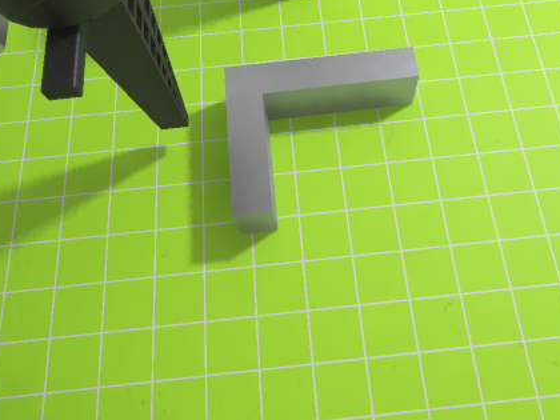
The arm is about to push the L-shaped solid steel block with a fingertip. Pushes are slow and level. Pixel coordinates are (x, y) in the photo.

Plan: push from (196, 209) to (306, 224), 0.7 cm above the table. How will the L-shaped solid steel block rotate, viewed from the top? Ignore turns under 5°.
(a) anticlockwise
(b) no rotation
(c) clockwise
a
